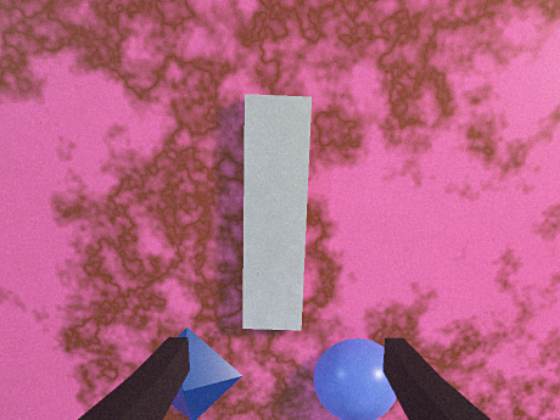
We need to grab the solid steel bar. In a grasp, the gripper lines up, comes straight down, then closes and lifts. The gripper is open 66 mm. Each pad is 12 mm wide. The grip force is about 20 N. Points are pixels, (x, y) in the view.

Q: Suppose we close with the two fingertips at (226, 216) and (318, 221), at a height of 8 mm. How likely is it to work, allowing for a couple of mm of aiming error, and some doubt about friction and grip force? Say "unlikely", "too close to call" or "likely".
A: likely
